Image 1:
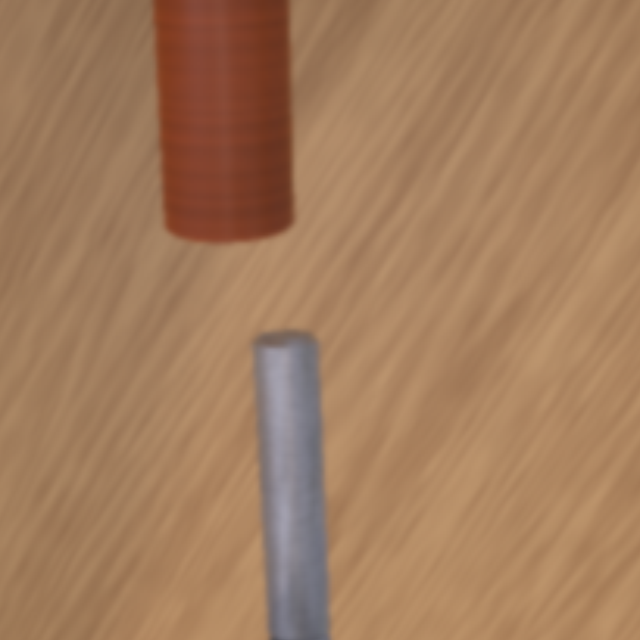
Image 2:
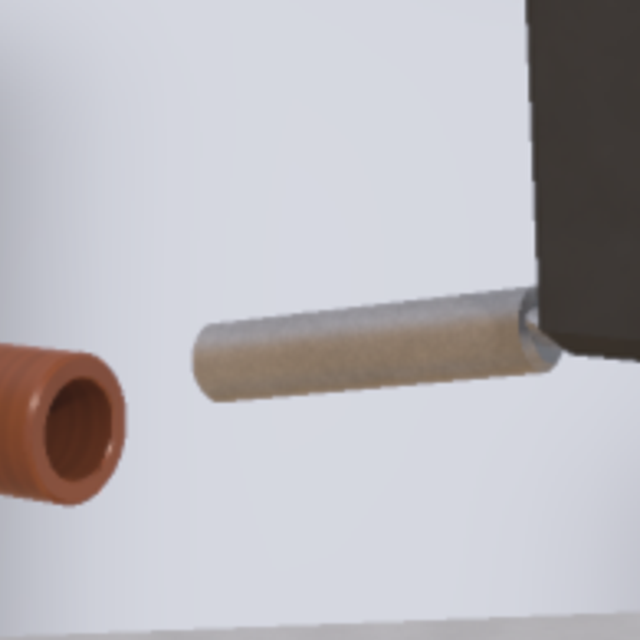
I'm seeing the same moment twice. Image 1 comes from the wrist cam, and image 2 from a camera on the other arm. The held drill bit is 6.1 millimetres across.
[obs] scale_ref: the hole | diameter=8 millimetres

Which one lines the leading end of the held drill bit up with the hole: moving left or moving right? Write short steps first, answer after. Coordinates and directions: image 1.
Leading end at (285, 334), hole at (229, 226)
Gap along the axis ≈ 8.7 mm
Pushed straight in, it lands at (283, 242)
Its miss has a component of 53.3 px right
Scale that way ≈ 11.18 px/mm
Offset = 53.3 / 11.18 = 4.8 mm
So: Left
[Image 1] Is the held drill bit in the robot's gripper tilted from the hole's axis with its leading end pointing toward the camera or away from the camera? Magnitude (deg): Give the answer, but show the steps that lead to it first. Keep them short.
Leading end at (285, 334)
20 mm back along its center line: (295, 543)
If it were straight, that would be at (288, 530)
The difference has a component of 16.6 px toward the camera
At about 4.9 px/mm, that's 16.6 / 4.9 = 3.4 mm
Its back end leans asin(3.4 / 20) = 10° that way, so its leading end points away from the camera
So: Away, 10°
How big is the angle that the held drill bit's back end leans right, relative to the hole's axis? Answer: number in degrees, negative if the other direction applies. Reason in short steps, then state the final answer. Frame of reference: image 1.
Leading end at (285, 334)
20 mm back along its center line: (295, 543)
If it were straight, that would be at (288, 530)
The difference has a component of 5.2 px right
At about 10.52 px/mm, that's 5.2 / 10.52 = 0.5 mm
Its back end leans asin(0.5 / 20) = 1° that way, so its leading end points left
So: 1
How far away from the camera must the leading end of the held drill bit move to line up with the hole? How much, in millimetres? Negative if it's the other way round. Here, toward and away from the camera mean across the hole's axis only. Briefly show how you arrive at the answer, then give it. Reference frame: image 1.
Image 1: leading end at (285, 334), hole at (229, 226)
Image 2: leading end at (210, 363), hole at (80, 429)
Let g be the gap along the axis, d the offset away from image 1's camera, and s the offset to the right in image 1
s ≈ 4.8 mm
In image 1 it looks 10.0 mm out along the axis: 0.96 g - 0.26 d = 10.0
In image 2 it looks -6.3 mm across the axis (down is positive): 0.99 d - 0.14 s = -6.3
Solving: g = 8.9 mm, d = -5.7 mm
So: 5.7
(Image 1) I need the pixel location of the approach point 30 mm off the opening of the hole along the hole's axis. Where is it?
(239, 516)
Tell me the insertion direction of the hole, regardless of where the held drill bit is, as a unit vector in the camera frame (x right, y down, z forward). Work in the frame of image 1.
[-0.03, -0.85, -0.52]
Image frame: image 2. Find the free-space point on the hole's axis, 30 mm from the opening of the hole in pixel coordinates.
(403, 475)
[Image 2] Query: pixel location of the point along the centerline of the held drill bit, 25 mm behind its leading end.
(494, 334)
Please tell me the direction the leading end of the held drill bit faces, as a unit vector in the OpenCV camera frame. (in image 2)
[-0.77, 0.11, 0.63]
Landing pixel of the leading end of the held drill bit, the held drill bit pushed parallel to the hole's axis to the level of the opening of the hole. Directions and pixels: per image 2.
(123, 353)
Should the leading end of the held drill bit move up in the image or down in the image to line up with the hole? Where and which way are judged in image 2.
Down
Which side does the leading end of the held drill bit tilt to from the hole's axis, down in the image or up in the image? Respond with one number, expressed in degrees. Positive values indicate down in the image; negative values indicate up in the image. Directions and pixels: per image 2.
10
